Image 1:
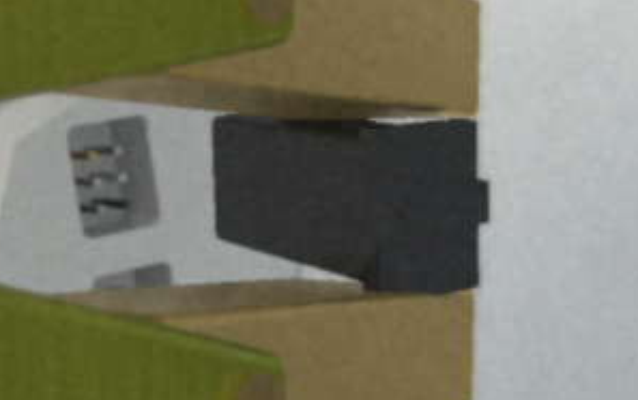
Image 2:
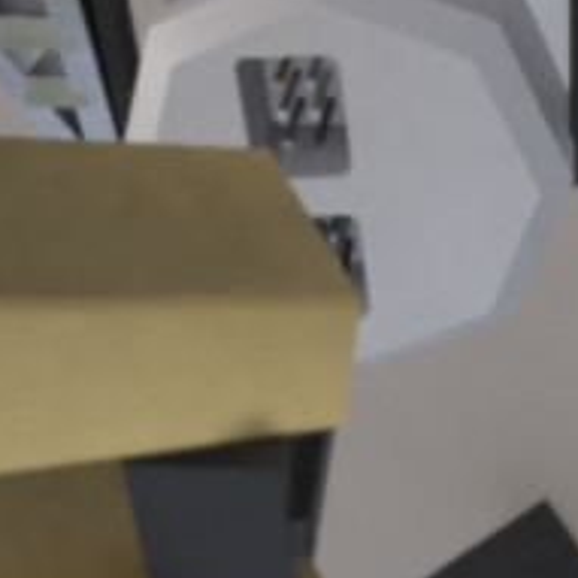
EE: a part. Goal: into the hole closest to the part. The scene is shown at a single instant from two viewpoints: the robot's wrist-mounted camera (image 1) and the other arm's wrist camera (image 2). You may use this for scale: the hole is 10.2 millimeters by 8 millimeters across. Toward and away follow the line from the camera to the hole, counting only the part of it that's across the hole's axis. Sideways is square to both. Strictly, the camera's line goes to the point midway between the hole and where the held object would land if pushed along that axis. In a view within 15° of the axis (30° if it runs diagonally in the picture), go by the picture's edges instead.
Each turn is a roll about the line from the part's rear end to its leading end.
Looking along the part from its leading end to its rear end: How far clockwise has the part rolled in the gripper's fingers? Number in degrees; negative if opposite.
7.1
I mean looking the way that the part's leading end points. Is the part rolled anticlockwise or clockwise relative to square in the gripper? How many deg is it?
7.1° anticlockwise
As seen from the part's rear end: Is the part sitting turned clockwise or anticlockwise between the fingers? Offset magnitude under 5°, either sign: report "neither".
Anticlockwise
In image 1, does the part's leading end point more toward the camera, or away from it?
Away
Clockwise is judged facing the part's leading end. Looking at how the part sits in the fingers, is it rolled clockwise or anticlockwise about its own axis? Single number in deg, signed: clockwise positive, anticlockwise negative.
7.1
